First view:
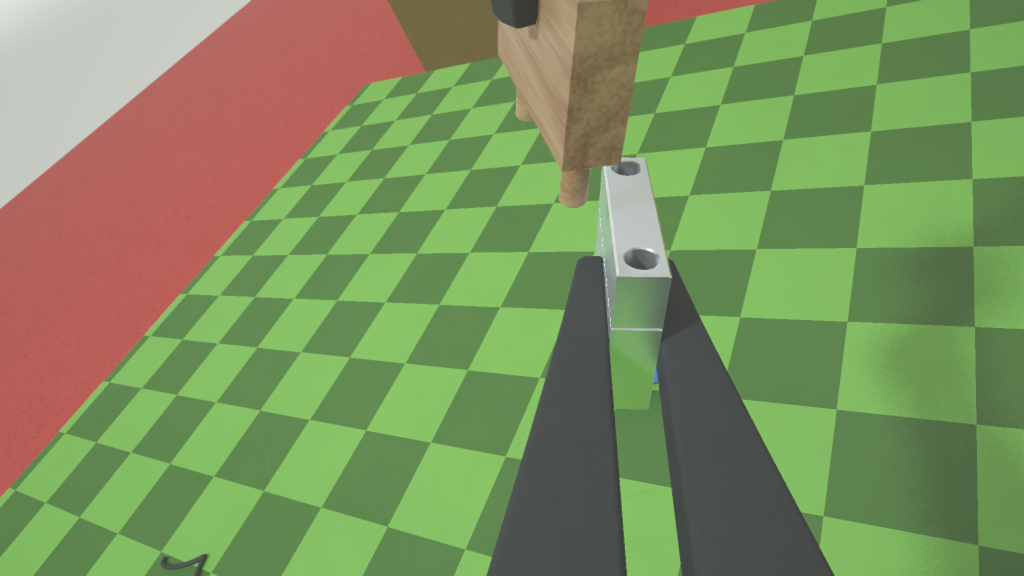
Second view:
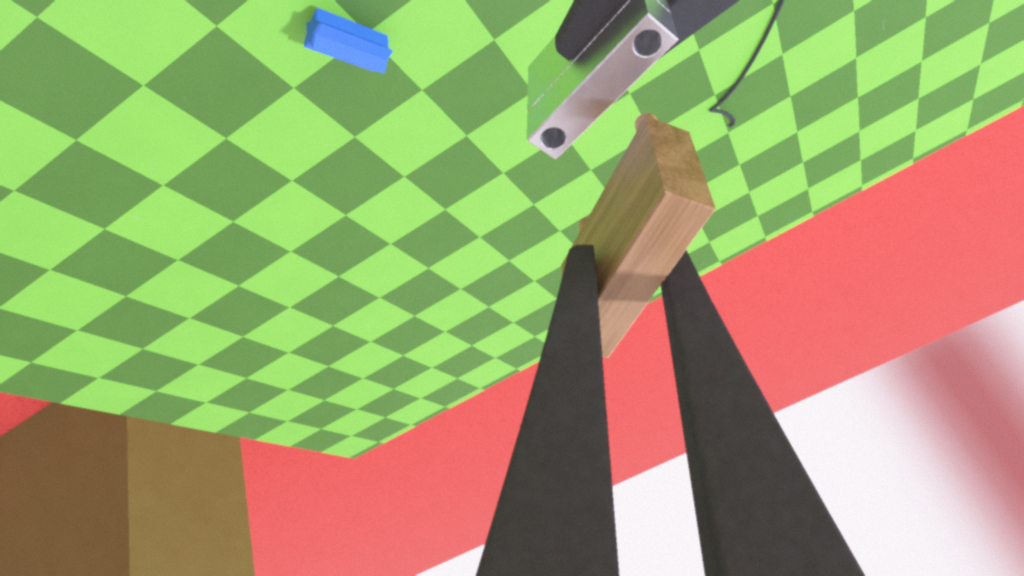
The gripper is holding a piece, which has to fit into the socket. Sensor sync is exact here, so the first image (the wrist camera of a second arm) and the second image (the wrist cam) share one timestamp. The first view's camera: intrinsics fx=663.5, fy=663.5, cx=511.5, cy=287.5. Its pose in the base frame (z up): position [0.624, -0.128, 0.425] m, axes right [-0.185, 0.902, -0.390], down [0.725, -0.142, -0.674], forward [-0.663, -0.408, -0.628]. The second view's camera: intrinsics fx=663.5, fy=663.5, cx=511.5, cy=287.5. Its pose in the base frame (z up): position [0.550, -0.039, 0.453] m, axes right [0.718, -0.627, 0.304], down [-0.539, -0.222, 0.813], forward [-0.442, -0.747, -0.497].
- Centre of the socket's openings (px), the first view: [633, 208]
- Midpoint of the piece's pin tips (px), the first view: [548, 156]
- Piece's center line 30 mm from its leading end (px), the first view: [559, 12]
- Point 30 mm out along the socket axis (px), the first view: [650, 60]
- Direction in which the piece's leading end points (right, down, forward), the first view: [-0.03, 0.71, 0.70]
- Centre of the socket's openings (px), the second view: [597, 94]
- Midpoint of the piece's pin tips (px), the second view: [615, 175]
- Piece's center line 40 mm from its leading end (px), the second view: [632, 281]
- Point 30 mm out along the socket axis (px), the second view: [606, 173]
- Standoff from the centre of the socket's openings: 4.9 mm
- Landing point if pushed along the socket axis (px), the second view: [613, 163]
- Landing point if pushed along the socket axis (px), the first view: [547, 176]

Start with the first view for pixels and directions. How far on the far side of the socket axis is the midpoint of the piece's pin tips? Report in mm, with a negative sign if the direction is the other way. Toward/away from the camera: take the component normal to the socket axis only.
10.8

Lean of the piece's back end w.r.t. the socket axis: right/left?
Right

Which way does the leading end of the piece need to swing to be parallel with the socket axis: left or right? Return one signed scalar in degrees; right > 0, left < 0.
3

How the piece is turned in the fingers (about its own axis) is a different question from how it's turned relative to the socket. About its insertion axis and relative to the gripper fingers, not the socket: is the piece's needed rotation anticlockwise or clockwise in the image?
anticlockwise

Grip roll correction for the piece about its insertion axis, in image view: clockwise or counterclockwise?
counterclockwise

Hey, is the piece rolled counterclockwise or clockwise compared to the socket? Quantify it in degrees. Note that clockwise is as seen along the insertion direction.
Counterclockwise, 17°

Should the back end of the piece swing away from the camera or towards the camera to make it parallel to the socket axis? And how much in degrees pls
Away, 4°

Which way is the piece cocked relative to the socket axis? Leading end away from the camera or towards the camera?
Away

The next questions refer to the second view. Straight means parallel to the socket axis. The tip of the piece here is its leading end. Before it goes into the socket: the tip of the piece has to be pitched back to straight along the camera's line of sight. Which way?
Toward the lens

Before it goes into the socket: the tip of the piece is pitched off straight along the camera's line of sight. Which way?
Away from the lens
